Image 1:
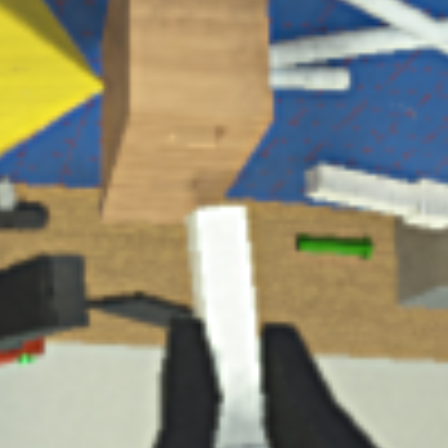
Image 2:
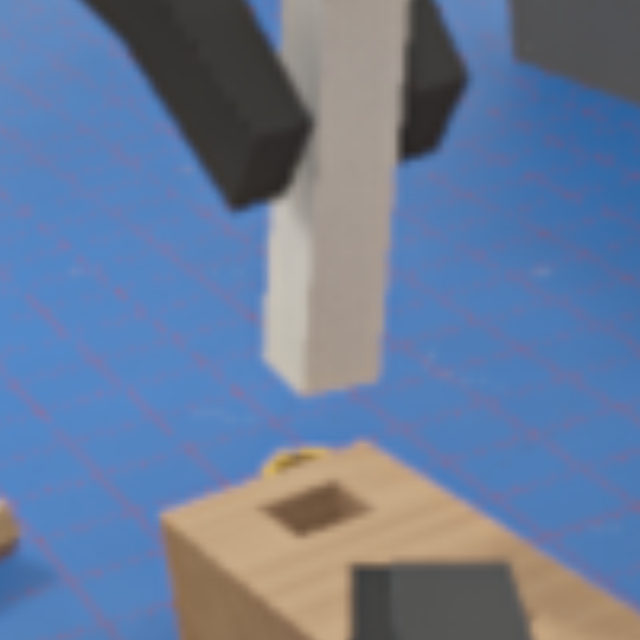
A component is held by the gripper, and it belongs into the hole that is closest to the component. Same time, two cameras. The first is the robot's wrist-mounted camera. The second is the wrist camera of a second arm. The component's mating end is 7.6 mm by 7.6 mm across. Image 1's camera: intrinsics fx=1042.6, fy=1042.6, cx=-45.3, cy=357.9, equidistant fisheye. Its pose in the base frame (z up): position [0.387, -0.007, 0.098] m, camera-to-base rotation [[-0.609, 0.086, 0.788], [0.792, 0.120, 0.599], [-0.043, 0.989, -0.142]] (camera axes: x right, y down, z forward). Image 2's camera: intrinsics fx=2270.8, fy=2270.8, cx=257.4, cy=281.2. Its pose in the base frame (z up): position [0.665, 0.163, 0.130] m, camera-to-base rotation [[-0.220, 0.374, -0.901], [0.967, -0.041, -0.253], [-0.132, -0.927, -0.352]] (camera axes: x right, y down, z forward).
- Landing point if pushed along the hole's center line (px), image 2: [337, 497]
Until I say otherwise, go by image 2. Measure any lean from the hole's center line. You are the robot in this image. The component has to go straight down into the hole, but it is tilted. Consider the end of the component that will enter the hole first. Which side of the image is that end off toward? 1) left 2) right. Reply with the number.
1
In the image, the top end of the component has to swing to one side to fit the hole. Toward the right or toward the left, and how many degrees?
Toward the left, 10°
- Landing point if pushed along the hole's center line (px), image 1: [212, 135]
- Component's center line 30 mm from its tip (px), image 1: [231, 402]
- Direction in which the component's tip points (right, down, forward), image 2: [-0.05, 0.90, 0.42]
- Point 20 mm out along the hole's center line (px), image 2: [289, 303]
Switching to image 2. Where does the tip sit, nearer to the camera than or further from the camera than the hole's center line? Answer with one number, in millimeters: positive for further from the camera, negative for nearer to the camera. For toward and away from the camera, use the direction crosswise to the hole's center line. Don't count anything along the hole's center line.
1.6
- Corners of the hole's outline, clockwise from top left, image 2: [258, 507], [333, 480], [377, 509], [300, 538]
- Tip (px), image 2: [320, 372]
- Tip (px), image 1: [214, 210]
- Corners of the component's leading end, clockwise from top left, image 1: [185, 215], [196, 208], [243, 205], [231, 212]
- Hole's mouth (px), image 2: [317, 508]
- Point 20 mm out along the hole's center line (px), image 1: [198, 257]
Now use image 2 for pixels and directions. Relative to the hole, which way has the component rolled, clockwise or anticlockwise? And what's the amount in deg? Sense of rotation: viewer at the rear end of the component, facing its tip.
Hard to tell from this view: probably between 7° clockwise and 27° anticlockwise. I'd look again from closer, or from another side.
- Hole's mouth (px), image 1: [196, 135]
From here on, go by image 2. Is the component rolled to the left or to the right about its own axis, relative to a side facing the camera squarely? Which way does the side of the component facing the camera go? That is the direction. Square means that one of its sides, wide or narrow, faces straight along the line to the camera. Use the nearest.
Right
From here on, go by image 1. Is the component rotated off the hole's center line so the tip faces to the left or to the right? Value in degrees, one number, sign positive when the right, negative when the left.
-5
